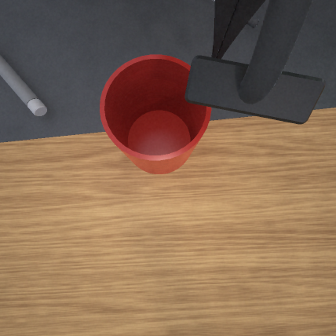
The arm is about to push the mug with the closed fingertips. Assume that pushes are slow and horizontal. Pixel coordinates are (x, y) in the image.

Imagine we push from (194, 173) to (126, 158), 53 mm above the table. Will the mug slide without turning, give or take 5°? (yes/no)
no
